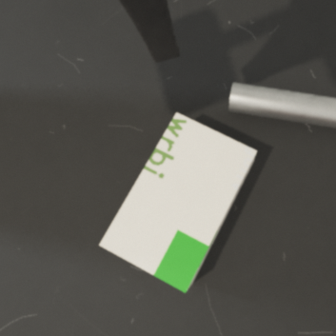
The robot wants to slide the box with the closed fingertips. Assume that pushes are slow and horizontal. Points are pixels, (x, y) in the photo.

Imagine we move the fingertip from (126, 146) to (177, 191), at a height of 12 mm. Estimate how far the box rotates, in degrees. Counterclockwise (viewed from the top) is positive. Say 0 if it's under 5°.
0
